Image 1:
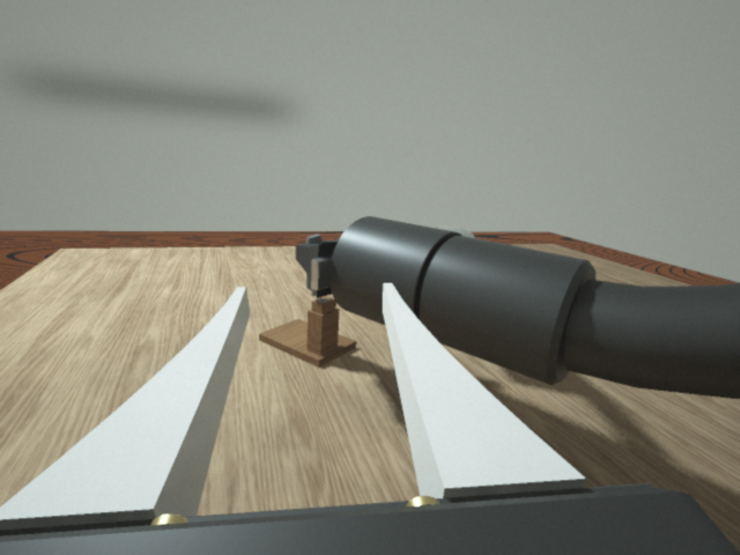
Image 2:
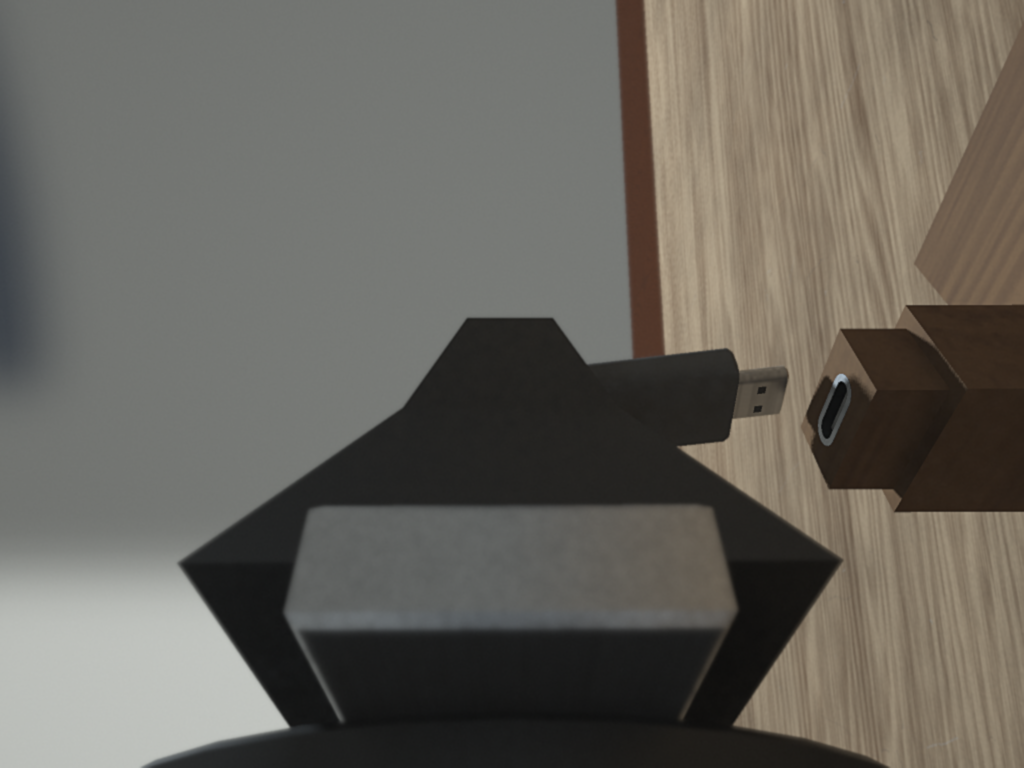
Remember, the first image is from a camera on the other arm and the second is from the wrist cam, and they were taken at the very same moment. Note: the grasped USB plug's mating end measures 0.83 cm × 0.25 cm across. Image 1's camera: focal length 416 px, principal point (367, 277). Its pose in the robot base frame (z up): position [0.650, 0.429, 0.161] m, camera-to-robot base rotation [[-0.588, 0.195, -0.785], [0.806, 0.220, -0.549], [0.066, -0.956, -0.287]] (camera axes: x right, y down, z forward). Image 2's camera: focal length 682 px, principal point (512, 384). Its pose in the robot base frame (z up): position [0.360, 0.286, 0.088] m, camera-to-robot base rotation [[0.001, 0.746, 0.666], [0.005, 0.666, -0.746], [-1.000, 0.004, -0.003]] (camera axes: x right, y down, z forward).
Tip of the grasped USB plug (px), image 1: (315, 294)
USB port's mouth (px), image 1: (324, 300)
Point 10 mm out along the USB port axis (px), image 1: (324, 288)
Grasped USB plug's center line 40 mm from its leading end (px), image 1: (314, 246)
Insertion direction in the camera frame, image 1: [-0.07, 0.96, 0.29]
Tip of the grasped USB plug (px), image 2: (782, 390)
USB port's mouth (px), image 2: (834, 410)
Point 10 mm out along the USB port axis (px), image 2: (752, 410)
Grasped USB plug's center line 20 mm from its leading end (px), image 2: (631, 406)
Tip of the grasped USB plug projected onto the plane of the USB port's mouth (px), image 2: (808, 390)
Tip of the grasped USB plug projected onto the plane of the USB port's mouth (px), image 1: (315, 299)

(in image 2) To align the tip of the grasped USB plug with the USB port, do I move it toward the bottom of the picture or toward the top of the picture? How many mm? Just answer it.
Down, 2.6 mm

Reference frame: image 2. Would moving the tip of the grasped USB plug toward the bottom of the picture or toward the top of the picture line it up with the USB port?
Down

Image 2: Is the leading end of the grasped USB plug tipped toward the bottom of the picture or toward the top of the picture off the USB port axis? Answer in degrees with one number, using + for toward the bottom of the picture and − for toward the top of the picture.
-6

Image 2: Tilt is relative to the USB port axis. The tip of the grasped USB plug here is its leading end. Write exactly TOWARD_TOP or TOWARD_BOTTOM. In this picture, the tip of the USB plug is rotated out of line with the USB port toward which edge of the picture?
TOWARD_TOP

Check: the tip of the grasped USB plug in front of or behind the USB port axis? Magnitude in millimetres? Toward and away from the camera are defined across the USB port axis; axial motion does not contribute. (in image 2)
Behind, 7.0 mm

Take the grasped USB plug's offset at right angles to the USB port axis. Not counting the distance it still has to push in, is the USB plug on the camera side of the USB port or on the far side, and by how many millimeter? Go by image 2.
On the far side, 7.0 mm.

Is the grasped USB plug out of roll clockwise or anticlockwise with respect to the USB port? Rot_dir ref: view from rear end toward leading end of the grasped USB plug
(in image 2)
Clockwise

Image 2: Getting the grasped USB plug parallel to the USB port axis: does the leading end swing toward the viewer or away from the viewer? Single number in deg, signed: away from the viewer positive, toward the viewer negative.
3

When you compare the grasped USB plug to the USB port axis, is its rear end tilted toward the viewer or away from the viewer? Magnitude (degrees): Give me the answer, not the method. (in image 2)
Away, 3 degrees

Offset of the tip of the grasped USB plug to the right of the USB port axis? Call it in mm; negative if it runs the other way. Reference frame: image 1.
-7.0

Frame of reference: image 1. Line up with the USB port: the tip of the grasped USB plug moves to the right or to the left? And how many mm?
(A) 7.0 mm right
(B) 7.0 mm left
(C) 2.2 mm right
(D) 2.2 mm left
A
